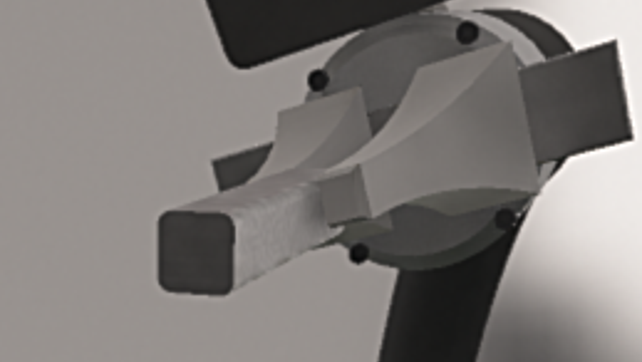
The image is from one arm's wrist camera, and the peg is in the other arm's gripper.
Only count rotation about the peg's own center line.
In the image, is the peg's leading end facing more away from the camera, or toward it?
toward
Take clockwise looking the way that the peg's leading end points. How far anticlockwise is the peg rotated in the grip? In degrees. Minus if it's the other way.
16
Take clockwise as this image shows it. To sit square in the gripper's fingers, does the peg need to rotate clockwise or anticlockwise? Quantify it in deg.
anticlockwise, 16 deg
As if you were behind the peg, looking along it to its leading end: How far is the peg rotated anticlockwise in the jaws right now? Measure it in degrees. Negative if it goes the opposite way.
16
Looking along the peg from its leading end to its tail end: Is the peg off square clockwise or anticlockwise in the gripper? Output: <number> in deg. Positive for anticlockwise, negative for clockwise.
-16
